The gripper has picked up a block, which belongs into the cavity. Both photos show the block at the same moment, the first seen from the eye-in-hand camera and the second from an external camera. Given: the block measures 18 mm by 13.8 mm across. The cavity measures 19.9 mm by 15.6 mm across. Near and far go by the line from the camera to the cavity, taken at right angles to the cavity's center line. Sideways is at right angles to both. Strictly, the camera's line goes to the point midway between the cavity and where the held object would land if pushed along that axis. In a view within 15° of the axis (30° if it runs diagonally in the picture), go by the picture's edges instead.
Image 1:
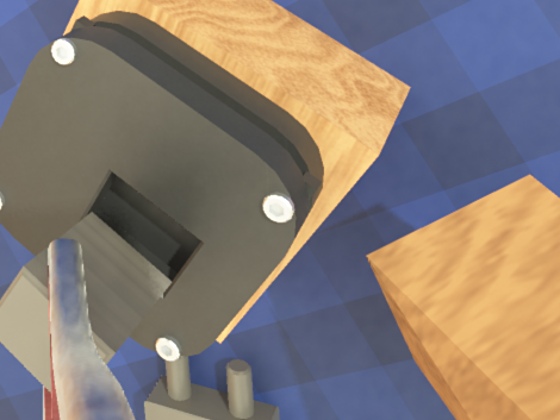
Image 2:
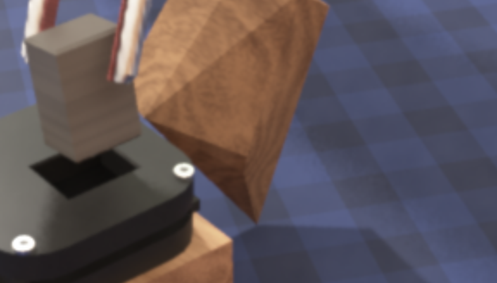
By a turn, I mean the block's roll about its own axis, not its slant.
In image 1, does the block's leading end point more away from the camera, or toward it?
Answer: away
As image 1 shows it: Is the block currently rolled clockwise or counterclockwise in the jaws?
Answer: clockwise
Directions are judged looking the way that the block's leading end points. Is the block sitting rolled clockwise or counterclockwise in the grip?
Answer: clockwise
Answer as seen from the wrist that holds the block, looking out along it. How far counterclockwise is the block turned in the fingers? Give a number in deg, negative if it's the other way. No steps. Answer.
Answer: -27
